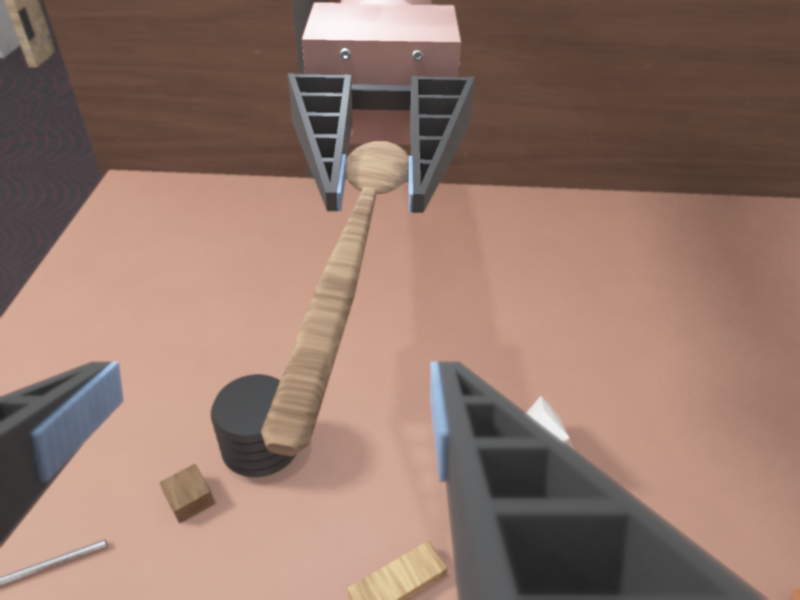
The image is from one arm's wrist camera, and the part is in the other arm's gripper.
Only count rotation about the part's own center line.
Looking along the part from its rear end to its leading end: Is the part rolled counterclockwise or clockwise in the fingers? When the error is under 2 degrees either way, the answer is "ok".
Counterclockwise

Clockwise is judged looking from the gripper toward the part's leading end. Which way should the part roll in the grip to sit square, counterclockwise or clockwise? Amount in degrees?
4.8 degrees clockwise
